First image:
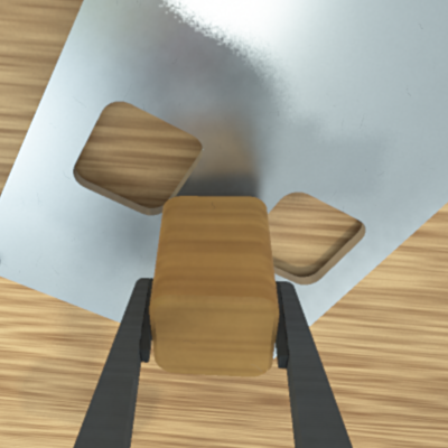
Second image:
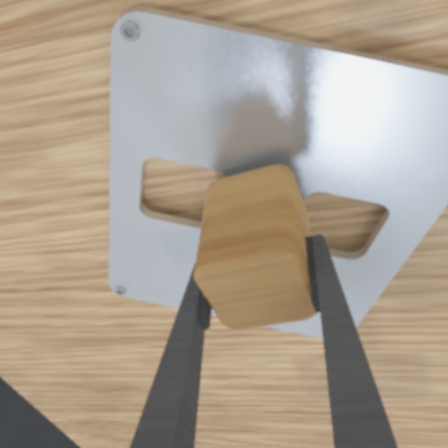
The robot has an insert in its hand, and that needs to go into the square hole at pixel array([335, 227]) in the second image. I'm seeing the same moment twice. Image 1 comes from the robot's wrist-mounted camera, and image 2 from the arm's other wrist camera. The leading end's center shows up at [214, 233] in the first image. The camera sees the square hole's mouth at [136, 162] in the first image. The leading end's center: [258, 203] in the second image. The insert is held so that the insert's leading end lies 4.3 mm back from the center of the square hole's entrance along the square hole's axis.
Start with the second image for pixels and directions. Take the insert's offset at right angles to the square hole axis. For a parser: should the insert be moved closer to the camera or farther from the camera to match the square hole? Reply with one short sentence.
It should be moved farther from the camera.
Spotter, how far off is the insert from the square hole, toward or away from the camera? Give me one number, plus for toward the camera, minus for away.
+17 mm
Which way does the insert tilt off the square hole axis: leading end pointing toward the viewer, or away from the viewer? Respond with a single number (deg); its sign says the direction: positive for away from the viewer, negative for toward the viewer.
3
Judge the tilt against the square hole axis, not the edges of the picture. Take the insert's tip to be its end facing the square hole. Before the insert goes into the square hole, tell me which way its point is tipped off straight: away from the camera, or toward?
Away
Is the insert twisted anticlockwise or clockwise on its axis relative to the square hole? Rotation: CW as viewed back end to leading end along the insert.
anticlockwise
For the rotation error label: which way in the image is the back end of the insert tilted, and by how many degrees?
Right, 2°
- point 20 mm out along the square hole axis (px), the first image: [130, 204]
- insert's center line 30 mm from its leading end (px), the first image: [213, 312]
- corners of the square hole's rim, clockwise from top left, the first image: [110, 93], [210, 144], [158, 221], [66, 179]
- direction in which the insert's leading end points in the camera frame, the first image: [0.10, -0.64, 0.77]
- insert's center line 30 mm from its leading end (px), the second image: [257, 271]
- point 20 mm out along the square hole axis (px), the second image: [340, 272]
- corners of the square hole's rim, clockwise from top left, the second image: [308, 188], [395, 207], [360, 262], [283, 246]
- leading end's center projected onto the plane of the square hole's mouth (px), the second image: [259, 194]
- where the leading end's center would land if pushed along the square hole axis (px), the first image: [213, 224]
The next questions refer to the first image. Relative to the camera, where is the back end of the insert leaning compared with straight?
Away from the camera
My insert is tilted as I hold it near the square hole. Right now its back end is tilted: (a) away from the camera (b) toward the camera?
a
